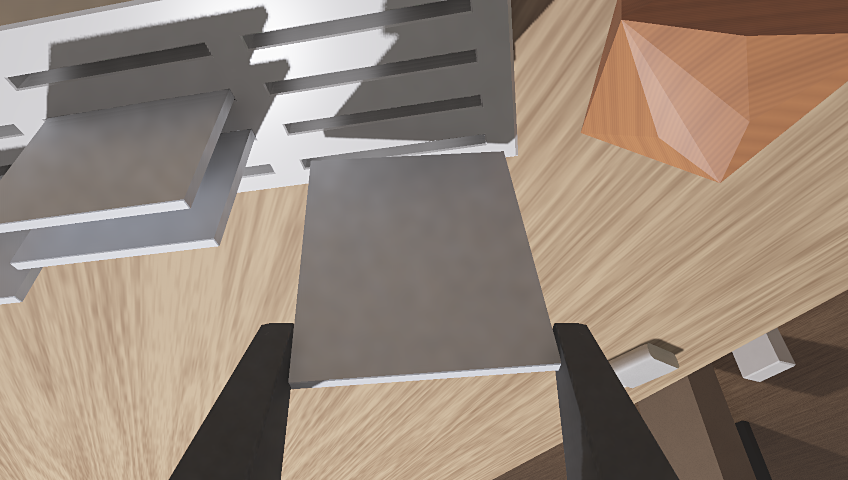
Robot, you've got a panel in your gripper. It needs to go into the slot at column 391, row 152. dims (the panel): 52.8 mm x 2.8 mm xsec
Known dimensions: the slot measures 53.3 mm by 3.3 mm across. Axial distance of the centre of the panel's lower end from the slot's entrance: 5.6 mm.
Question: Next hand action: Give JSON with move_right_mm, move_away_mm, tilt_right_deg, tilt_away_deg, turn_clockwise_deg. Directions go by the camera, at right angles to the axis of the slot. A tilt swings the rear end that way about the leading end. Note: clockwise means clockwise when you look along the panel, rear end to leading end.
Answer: {"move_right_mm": -4.7, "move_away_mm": 2.6, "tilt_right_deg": -4, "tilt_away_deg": 1, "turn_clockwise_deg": -10}
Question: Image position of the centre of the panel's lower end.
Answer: x=408, y=159
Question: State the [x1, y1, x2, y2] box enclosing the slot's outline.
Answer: [300, 134, 485, 168]
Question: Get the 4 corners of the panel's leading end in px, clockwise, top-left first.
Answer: x=310, y=160, x=503, y=150, x=502, y=158, x=312, y=168
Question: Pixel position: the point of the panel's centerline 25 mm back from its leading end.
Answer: x=414, y=226
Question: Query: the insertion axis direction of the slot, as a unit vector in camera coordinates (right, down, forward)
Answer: [0.00, -0.77, 0.64]
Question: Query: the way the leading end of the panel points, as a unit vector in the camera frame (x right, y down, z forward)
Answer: [-0.08, -0.76, 0.65]
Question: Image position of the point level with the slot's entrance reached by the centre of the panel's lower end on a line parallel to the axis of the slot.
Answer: x=408, y=146
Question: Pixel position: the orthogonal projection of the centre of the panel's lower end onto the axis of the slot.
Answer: x=391, y=165
